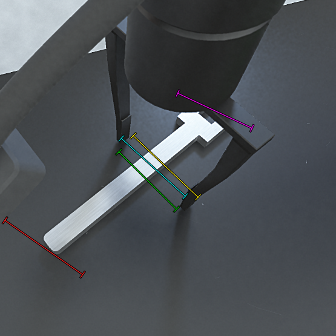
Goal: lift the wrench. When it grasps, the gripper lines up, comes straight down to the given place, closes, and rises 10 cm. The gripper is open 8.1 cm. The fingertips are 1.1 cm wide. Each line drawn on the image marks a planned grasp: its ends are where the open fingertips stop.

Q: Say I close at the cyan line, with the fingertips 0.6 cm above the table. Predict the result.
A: It's held firmly, and lifts cleanly.
